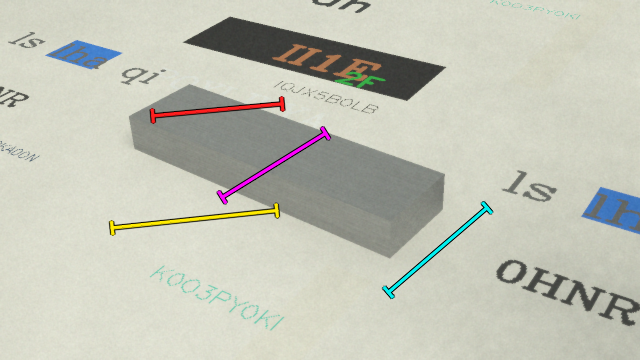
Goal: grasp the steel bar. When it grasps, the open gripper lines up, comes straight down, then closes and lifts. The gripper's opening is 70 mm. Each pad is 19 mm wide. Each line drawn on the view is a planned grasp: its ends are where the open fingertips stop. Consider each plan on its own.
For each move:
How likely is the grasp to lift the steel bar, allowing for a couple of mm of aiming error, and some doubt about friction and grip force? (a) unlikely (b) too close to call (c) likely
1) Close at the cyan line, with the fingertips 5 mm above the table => a
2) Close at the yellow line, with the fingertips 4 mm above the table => a
